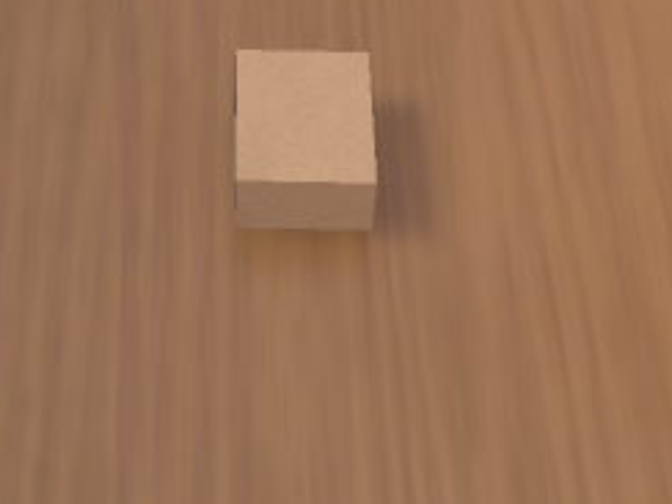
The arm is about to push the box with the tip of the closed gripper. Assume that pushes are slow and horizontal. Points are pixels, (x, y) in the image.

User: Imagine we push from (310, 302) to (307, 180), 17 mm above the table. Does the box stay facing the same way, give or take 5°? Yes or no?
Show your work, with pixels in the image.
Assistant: In the image, it goes mostly up.
The center of mass is at (302, 138). Projected to the push's height, it's at (303, 127).
The push's line passes through the center of mass.
Pushing up, through the center of mass, slides it with almost no turn.
Answer: Yes
